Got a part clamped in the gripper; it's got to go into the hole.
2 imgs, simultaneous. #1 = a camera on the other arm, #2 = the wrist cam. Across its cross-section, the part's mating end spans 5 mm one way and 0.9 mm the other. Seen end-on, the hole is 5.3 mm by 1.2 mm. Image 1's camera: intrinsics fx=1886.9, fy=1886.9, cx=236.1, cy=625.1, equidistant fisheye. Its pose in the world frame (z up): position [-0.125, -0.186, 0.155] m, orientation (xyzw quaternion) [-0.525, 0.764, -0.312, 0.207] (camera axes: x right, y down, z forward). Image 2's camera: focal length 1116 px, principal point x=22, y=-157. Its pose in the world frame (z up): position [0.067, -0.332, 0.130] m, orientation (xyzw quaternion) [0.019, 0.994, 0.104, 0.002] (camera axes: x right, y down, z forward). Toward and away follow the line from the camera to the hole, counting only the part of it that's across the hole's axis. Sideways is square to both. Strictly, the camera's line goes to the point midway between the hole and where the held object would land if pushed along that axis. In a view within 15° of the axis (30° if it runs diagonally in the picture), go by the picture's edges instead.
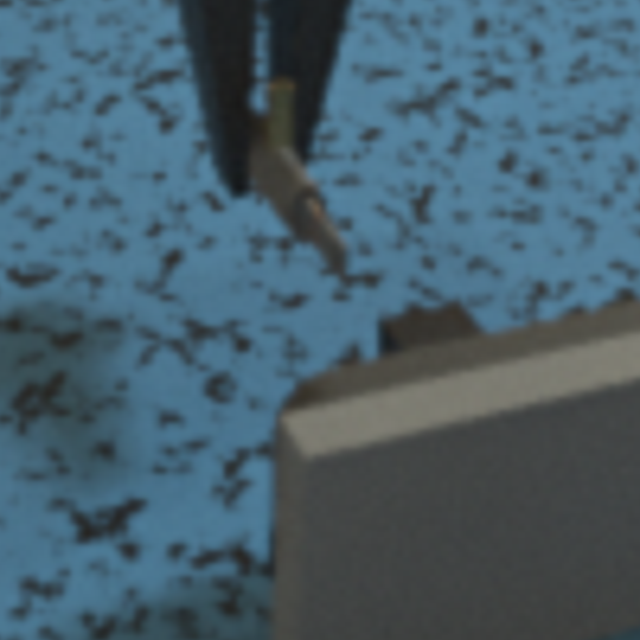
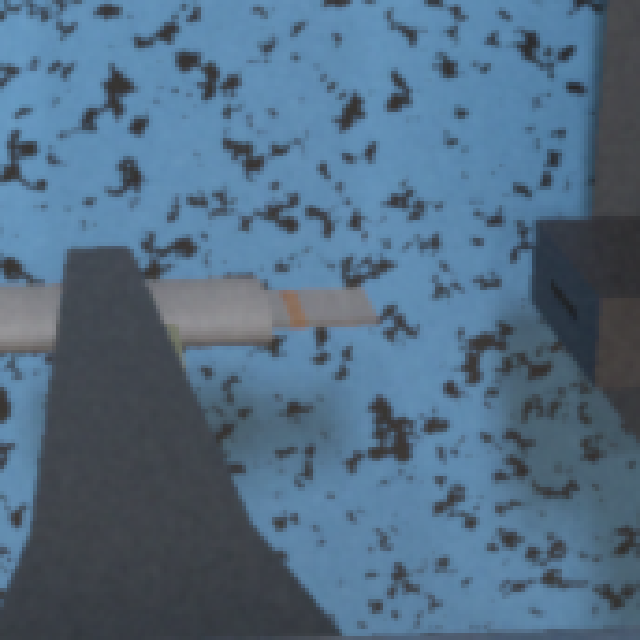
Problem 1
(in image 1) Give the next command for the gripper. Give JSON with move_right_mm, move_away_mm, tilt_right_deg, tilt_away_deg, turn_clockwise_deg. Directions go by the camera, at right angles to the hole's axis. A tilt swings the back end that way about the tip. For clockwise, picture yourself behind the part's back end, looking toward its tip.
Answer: {"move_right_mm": 0.0, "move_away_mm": 0.0, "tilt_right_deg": 0, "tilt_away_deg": 0, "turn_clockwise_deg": 0}
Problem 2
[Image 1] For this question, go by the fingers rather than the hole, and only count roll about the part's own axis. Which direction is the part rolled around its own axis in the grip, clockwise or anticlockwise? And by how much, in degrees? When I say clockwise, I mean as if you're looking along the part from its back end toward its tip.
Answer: Hard to tell from this view: somewhere between 17 deg clockwise and 16 deg anticlockwise. I'd look again from closer, or from another side.
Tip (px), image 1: x=344, y=264
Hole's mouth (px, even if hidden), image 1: x=415, y=360
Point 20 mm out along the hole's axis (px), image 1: x=340, y=259
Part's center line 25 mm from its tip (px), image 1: x=262, y=156
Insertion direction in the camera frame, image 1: [0.36, 0.67, -0.64]
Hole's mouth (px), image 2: x=563, y=299
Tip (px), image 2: x=371, y=306
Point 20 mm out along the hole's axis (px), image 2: x=360, y=306
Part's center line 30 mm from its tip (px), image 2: x=68, y=316
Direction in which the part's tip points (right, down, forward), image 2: [1.00, -0.04, -0.01]
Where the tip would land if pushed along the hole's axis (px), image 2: x=563, y=299
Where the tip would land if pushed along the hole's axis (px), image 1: x=415, y=360
